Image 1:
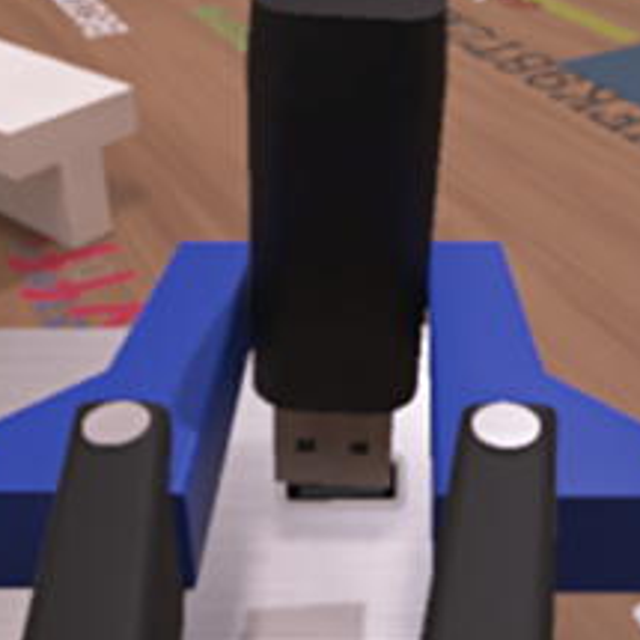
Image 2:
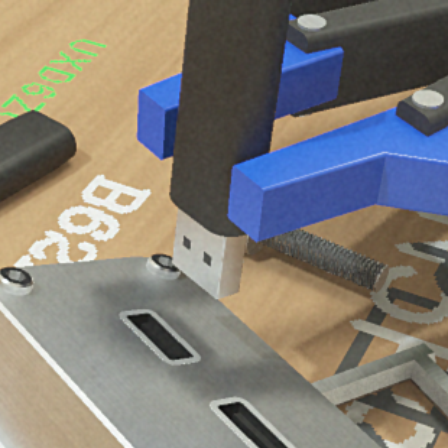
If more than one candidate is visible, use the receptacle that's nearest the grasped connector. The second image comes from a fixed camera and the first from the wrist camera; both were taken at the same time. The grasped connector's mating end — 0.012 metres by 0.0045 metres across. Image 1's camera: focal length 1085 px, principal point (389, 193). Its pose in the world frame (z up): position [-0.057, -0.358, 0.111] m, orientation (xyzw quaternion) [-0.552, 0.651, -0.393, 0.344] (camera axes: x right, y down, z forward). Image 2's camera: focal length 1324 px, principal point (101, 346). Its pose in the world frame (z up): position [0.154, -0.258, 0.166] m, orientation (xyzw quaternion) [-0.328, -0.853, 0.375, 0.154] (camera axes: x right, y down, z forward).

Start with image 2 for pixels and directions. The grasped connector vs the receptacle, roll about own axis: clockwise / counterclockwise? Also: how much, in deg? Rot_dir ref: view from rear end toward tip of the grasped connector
Clockwise, 0.8°

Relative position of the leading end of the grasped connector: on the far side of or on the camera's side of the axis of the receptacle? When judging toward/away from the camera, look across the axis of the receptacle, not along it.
Far side

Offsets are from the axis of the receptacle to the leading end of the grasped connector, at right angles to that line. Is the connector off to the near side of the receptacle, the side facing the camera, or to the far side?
far

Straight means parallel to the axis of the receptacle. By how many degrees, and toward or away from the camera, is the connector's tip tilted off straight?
6.7 degrees, away from the camera.

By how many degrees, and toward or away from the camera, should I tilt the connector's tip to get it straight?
6.7 degrees, toward the camera.

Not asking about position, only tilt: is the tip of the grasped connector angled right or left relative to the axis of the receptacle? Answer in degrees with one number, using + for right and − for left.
11.4

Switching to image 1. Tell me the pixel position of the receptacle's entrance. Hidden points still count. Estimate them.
(341, 480)

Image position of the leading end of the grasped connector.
(332, 470)

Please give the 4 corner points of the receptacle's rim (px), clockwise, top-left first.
(288, 460), (396, 460), (396, 500), (284, 501)

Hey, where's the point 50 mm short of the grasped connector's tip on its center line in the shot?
(348, 29)

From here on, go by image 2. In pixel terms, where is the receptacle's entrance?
(159, 336)

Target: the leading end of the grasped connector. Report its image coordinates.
(204, 278)

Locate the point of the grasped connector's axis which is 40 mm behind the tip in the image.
(234, 37)

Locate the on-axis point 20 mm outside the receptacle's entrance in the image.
(198, 228)

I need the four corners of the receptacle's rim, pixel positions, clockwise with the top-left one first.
(124, 315), (149, 312), (195, 357), (170, 361)

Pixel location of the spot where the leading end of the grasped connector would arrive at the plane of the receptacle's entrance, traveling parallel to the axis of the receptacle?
(184, 334)

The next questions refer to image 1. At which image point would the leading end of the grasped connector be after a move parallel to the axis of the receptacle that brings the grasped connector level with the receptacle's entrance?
(337, 520)
